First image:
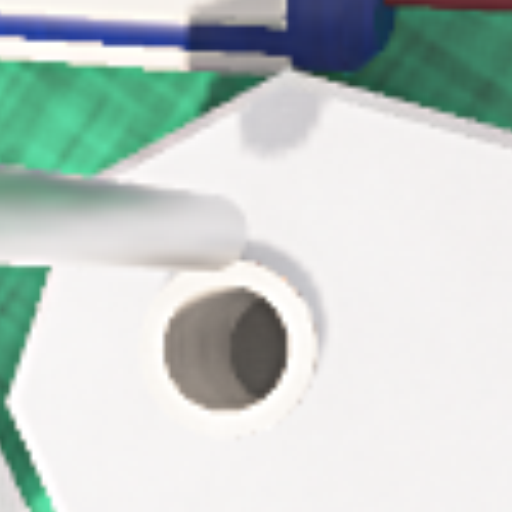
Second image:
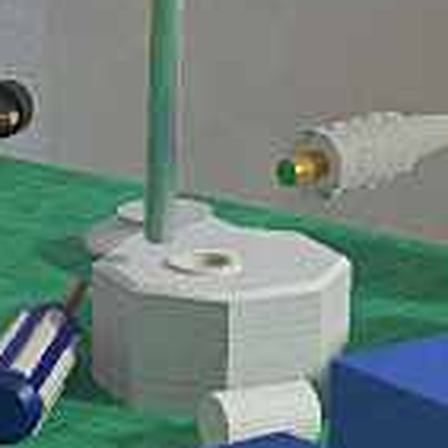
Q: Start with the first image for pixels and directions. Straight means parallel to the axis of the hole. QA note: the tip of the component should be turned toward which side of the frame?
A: Left
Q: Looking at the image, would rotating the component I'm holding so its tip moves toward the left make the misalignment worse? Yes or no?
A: No
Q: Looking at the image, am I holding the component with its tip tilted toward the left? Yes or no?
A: No
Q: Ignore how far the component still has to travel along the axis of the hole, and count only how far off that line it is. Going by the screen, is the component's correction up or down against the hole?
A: The correction is down on the screen.
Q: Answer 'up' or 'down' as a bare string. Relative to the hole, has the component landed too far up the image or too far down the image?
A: up
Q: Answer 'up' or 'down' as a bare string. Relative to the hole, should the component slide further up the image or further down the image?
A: down
